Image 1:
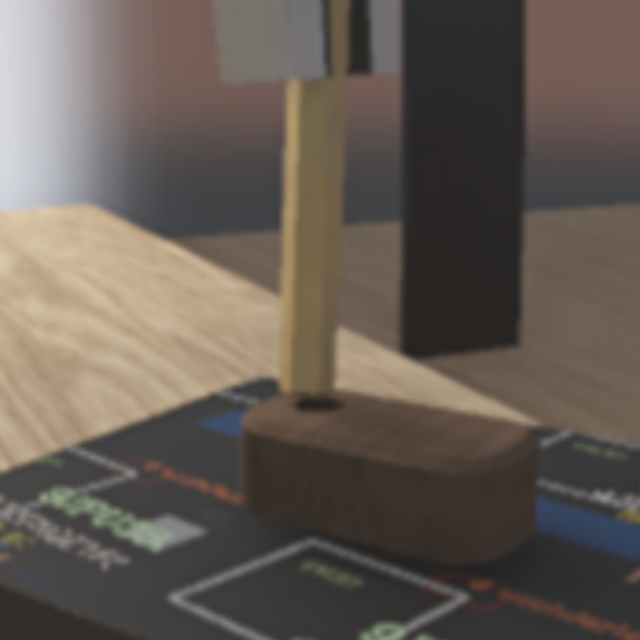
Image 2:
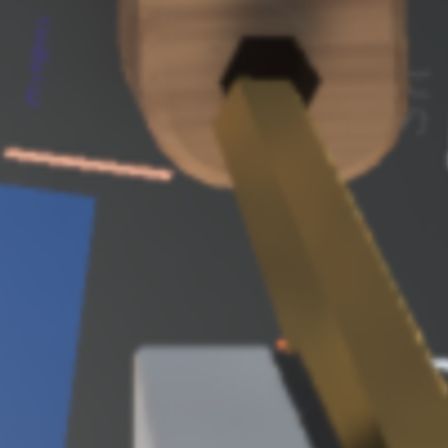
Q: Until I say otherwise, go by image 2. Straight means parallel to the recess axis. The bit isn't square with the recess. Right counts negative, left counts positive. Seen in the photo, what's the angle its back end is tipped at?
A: 5°

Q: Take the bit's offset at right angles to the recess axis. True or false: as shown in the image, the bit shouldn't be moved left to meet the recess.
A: True

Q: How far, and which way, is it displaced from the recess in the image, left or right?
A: 1.1 mm left

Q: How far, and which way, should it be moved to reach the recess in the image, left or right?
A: 1.1 mm right

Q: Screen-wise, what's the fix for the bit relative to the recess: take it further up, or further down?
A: Take it further up on the screen.

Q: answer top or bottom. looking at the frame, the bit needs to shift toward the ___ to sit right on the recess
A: top
